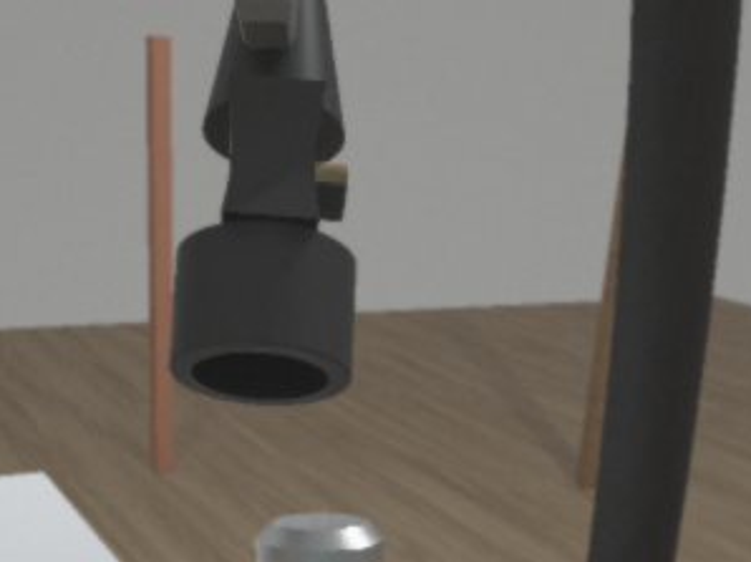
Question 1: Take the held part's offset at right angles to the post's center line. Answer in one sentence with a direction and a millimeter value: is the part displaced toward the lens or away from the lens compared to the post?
It is displaced 3 mm away from the lens.

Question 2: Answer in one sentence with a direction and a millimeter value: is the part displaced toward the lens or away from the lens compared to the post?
It is displaced 3 mm away from the lens.

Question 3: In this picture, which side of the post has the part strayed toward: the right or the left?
It has strayed toward the left.

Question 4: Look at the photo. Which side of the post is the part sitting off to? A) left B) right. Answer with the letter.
A

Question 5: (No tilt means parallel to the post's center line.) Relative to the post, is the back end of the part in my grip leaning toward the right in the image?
Yes

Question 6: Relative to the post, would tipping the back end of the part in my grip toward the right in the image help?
No

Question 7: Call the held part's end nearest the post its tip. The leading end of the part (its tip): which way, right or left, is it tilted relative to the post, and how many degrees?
Left, 3°

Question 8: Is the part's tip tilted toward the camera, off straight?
Yes.

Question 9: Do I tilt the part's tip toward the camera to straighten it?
No.

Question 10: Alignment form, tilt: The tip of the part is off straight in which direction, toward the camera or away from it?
The tip is off straight by 23° toward the camera.
